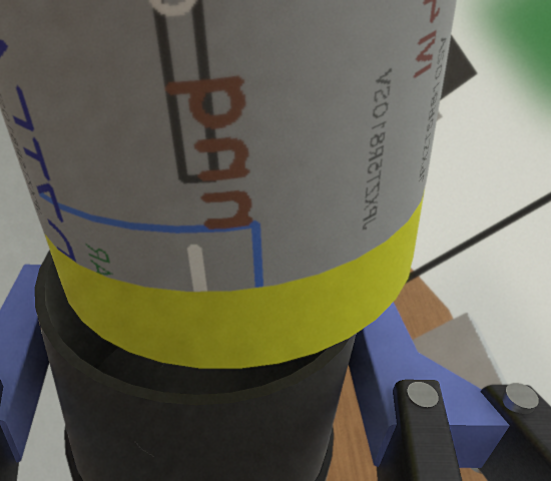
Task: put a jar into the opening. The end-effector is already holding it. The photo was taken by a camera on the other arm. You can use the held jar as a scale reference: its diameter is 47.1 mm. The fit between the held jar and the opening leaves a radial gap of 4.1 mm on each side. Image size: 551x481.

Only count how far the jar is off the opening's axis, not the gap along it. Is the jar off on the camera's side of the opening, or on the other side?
the camera's side
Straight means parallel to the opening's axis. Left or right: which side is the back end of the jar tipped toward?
Left
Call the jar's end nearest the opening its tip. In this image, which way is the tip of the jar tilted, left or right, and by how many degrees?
Right, 6 degrees
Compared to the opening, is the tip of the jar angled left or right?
Right.
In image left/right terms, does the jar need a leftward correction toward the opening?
Yes
